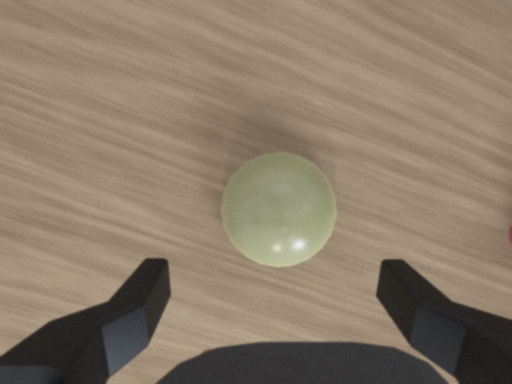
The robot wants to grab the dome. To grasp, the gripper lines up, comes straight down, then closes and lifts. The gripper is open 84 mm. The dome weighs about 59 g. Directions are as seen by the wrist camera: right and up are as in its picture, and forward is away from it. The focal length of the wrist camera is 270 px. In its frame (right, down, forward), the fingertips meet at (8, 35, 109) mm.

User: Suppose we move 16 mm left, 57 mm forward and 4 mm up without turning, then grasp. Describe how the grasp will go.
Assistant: A finger hits the dome on the way in.

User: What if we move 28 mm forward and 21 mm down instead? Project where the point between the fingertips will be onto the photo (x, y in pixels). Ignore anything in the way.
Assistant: (271, 303)

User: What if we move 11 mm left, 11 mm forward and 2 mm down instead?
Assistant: (247, 274)

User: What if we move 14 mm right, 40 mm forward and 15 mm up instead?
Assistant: (295, 228)
